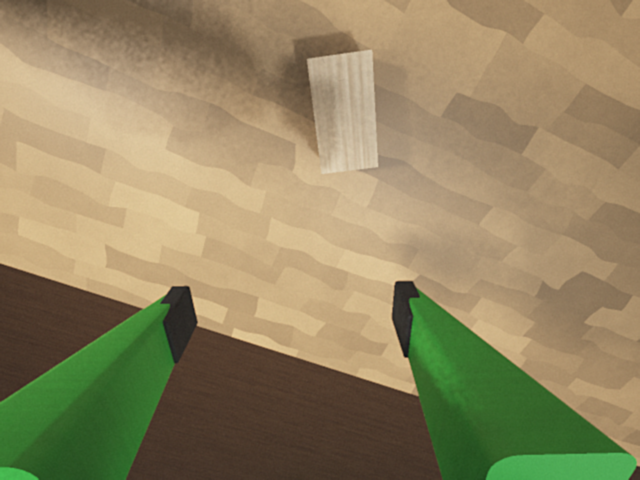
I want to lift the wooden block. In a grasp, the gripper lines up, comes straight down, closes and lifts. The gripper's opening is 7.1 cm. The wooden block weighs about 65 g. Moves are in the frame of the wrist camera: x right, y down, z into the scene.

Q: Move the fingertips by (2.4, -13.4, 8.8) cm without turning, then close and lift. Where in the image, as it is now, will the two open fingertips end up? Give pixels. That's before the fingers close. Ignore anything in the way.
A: (285, 62) and (399, 59)

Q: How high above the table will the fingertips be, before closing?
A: 2.2 cm

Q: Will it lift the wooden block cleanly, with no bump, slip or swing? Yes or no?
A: Yes

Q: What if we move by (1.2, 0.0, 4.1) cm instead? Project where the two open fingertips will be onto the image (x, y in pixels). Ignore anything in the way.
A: (251, 288) and (398, 284)

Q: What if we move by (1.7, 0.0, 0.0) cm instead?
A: (242, 304) and (440, 300)
